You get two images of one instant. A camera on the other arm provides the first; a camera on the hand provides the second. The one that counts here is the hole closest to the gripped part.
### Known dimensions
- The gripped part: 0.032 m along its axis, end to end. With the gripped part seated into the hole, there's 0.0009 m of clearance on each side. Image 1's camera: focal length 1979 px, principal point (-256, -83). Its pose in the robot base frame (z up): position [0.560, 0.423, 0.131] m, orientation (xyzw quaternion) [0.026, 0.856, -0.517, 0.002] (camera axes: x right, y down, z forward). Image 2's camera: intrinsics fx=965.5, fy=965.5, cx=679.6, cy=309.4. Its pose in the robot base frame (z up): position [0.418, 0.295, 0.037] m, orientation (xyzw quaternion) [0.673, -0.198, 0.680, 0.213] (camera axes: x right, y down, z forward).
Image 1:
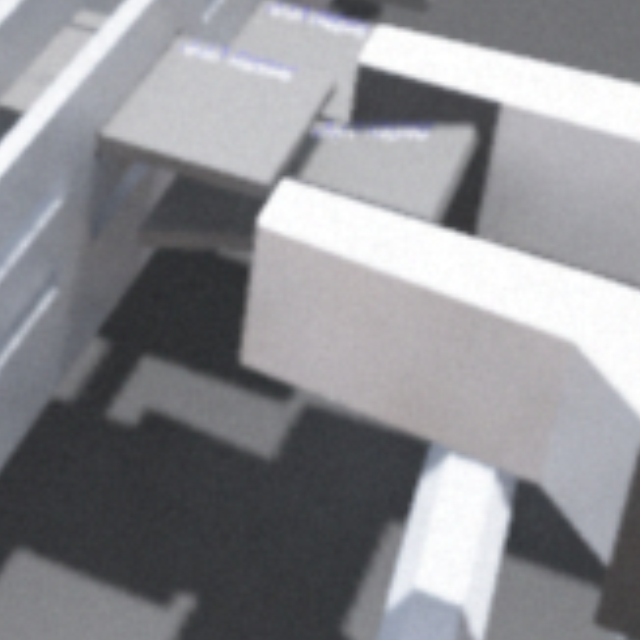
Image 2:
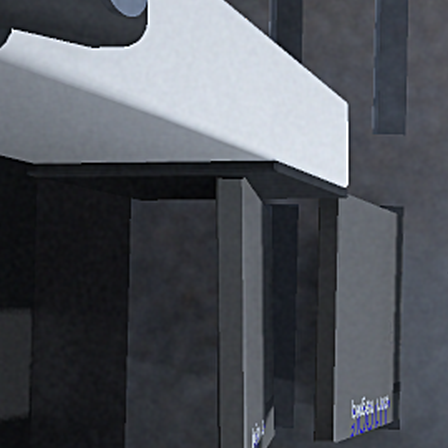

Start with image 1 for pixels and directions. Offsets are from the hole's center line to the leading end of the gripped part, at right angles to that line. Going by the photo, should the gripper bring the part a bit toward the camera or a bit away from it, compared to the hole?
A bit toward the camera, 1 mm.

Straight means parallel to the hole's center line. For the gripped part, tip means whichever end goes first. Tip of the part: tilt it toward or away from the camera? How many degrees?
Toward, 11°

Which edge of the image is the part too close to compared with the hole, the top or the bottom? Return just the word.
top

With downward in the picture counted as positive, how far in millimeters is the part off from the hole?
-1 mm

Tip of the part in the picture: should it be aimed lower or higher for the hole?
higher

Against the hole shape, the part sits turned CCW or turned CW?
CCW

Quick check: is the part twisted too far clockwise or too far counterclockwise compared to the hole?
counterclockwise
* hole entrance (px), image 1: (133, 176)
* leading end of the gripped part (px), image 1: (176, 182)
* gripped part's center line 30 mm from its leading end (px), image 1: (431, 187)
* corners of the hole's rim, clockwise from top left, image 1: (174, 110), (172, 136), (89, 247), (90, 220)
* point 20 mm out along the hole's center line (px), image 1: (298, 227)
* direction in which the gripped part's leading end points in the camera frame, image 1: [-0.79, 0.06, 0.61]
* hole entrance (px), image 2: (279, 315)
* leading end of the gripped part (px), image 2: (263, 326)
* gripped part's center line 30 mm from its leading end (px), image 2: (234, 328)
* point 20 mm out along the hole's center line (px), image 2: (194, 314)
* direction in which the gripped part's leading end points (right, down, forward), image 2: [-0.33, 0.01, 0.94]
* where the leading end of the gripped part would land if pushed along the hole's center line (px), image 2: (280, 326)
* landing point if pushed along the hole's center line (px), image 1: (137, 170)
